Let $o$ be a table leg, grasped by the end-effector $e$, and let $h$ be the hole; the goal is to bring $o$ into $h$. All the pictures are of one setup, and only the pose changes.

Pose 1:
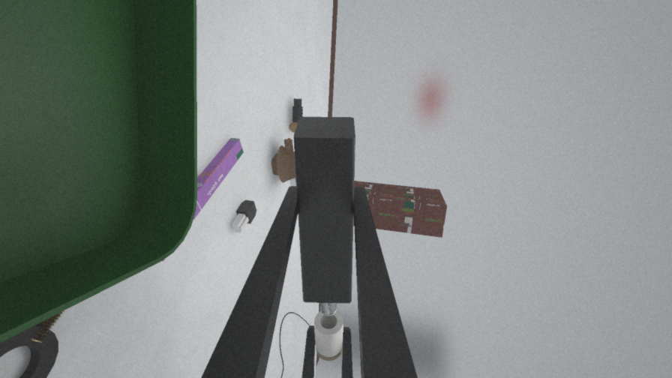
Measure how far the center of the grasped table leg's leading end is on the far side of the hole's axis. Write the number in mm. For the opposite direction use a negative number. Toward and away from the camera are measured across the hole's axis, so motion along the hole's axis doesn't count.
0.0
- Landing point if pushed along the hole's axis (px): [328, 321]
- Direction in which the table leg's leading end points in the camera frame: [0.00, 0.84, 0.54]

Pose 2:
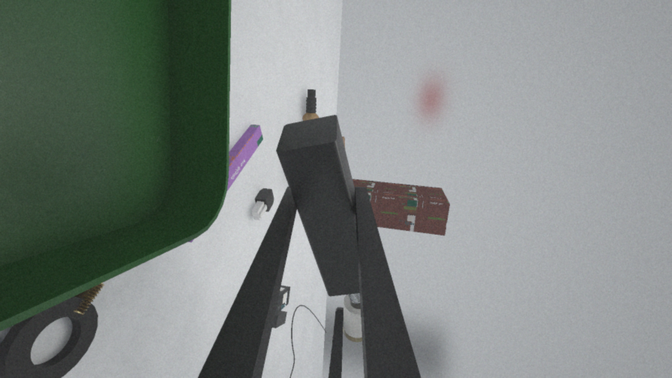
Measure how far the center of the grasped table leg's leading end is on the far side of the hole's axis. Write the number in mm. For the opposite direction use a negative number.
1.1
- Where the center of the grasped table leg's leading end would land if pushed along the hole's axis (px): [356, 300]
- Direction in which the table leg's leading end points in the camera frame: [0.21, 0.77, 0.60]

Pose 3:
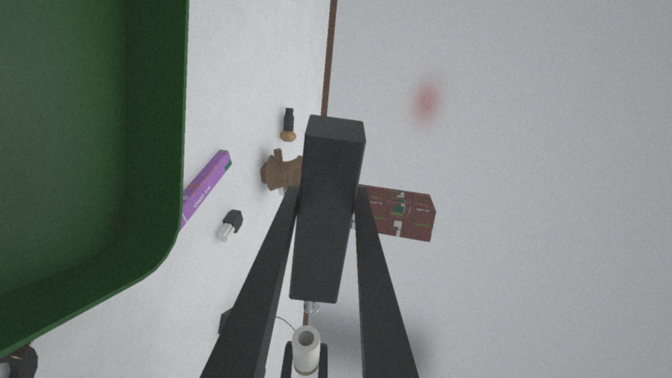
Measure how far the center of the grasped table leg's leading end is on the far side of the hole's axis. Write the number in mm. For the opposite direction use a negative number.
2.4
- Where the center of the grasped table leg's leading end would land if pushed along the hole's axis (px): [310, 334]
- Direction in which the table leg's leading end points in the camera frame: [-0.13, 0.83, 0.54]

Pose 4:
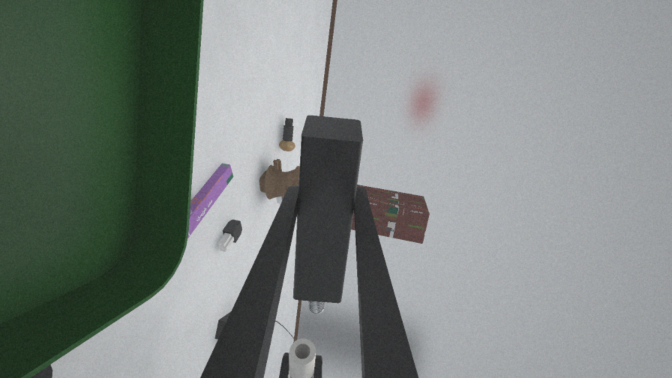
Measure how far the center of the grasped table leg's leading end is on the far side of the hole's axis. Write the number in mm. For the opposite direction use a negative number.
1.1
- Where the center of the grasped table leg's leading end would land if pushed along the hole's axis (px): [313, 349]
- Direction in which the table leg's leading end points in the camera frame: [-0.09, 0.83, 0.54]

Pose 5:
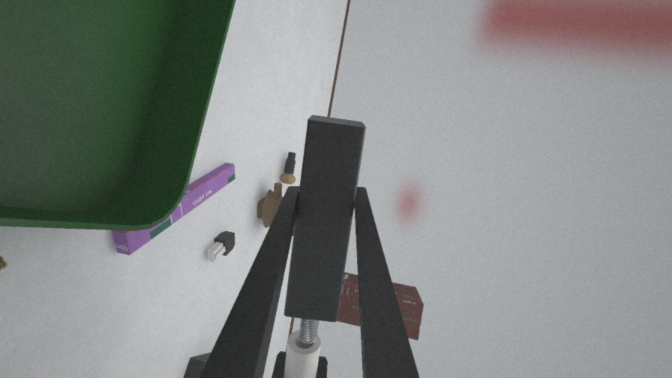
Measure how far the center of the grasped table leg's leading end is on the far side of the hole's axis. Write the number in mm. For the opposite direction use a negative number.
-1.0
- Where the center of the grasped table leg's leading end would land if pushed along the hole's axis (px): [306, 342]
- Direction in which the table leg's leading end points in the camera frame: [-0.14, 0.94, 0.31]

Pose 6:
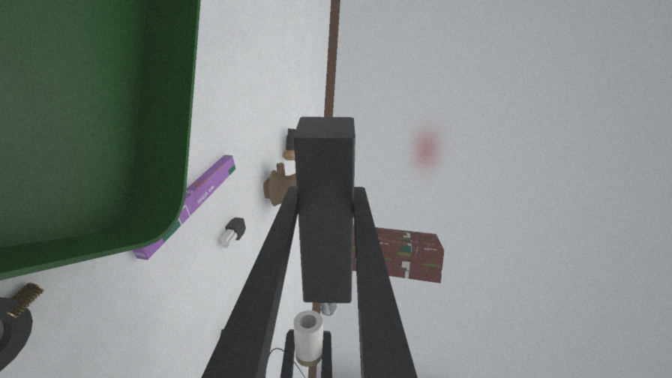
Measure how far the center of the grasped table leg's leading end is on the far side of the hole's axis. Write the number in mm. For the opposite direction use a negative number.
-1.6
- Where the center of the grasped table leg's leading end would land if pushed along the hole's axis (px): [328, 322]
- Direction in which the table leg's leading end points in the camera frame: [0.00, 0.84, 0.54]

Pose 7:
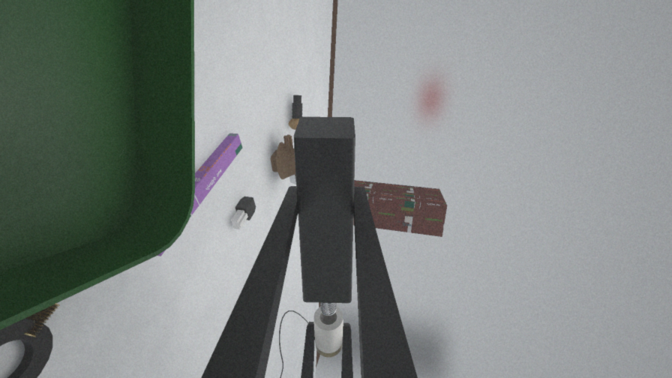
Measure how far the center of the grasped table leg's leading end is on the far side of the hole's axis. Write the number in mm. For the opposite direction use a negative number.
0.3
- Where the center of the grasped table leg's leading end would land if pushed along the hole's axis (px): [328, 316]
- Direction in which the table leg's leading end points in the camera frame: [0.00, 0.84, 0.54]

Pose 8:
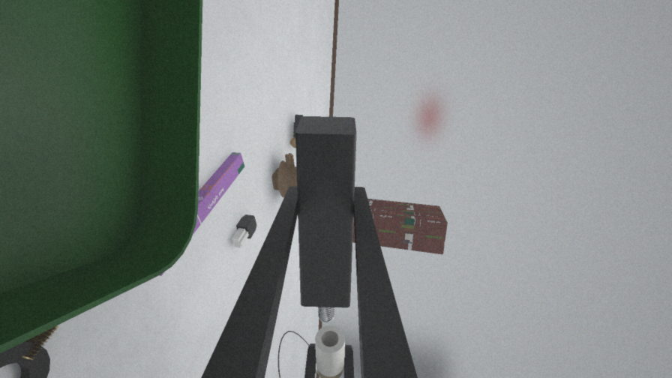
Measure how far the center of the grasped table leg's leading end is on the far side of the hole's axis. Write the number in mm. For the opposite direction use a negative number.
3.7
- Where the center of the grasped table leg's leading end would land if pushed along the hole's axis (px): [326, 333]
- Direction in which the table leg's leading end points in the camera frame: [-0.02, 0.87, 0.49]
